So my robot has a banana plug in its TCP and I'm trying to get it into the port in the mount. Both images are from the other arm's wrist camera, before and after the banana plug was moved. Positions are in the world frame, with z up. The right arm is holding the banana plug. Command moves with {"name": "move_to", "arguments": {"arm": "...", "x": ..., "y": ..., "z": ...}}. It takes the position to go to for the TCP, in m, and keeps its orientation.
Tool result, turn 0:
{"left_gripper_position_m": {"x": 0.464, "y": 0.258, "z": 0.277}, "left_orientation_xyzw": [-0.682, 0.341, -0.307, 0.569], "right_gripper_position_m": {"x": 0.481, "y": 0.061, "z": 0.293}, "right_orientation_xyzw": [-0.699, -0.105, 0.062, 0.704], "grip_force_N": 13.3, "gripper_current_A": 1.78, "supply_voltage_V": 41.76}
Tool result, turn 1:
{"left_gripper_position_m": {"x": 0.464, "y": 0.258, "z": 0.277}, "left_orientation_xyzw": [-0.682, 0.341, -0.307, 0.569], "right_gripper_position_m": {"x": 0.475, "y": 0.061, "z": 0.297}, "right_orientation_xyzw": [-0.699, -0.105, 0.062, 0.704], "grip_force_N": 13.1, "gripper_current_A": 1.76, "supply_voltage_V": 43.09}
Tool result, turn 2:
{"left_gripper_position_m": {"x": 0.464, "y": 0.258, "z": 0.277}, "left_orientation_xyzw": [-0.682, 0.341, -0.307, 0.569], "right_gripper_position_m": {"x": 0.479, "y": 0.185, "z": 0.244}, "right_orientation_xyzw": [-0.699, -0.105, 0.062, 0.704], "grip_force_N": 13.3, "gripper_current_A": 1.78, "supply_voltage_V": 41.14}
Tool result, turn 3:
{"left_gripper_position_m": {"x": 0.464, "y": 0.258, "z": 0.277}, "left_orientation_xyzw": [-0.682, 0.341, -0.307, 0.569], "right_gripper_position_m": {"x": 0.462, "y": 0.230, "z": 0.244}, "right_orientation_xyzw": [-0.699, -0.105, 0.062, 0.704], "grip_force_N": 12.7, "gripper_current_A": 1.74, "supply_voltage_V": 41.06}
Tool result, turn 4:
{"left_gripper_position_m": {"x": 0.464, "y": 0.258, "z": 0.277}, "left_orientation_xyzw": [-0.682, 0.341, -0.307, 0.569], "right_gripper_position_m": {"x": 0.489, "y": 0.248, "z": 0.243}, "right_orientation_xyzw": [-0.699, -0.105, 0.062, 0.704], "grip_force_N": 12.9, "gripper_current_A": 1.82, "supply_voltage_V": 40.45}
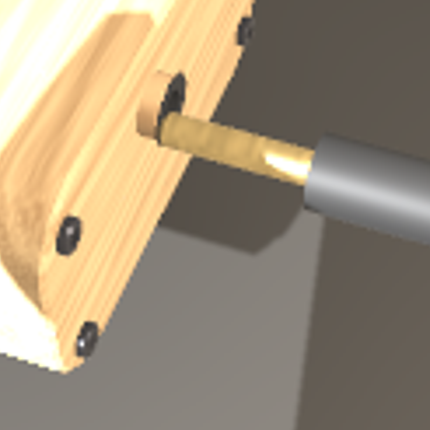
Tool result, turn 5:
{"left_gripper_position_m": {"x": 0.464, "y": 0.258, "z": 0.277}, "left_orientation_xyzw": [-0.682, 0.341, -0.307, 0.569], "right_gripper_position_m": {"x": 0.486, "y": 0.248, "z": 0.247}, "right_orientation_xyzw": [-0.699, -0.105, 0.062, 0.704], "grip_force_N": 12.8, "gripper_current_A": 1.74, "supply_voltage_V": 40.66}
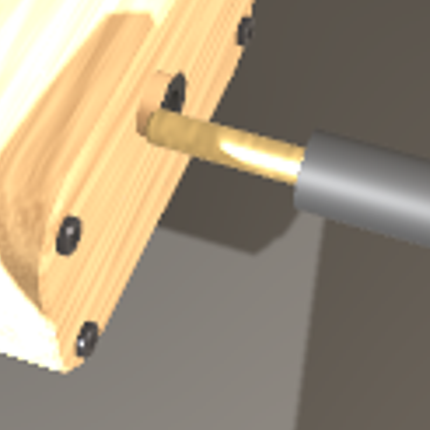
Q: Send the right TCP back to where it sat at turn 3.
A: {"name": "move_to", "arguments": {"arm": "right", "x": 0.462, "y": 0.230, "z": 0.244}}
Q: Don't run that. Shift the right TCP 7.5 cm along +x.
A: {"name": "move_to", "arguments": {"arm": "right", "x": 0.561, "y": 0.248, "z": 0.247}}
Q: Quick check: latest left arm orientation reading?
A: [-0.682, 0.341, -0.307, 0.569]
